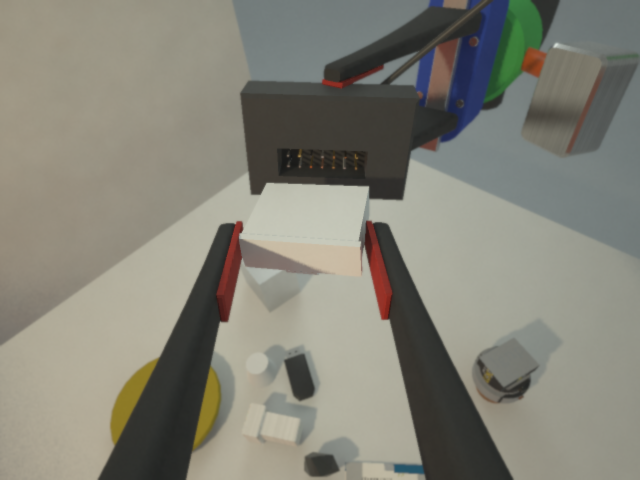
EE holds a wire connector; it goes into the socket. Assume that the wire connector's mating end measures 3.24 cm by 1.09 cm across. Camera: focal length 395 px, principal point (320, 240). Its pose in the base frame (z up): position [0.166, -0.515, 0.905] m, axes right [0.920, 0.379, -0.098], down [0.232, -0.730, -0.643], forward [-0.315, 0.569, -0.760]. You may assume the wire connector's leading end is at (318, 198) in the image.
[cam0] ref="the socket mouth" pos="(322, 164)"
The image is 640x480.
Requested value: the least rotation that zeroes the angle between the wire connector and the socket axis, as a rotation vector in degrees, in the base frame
[-7, 0, 9]

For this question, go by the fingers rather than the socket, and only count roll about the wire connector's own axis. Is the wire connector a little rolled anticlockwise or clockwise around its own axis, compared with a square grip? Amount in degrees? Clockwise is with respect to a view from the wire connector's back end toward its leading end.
anticlockwise, 7°

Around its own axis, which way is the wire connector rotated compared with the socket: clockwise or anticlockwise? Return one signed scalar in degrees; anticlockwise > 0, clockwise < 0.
6

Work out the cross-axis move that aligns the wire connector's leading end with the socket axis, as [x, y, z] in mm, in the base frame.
[0.1, 0.0, 0.0]

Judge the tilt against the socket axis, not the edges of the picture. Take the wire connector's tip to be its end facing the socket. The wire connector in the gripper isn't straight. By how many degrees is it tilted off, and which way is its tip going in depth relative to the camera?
8°, tip toward the camera

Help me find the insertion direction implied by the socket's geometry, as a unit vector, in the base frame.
[-0.35, 0.91, -0.22]

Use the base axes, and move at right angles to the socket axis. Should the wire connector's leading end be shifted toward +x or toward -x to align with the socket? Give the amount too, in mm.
+x, 0.1 mm

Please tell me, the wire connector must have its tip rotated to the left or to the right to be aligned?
To the left.

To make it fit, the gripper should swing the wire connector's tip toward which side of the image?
Left

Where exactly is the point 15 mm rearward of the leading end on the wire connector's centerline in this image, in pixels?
(308, 229)

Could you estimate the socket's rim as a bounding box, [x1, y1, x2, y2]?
[276, 148, 368, 179]

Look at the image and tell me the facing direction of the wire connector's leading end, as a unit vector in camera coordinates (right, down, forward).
[0.20, -0.69, 0.70]

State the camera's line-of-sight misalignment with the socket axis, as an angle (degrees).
27°

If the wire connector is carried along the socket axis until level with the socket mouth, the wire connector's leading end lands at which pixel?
(321, 164)
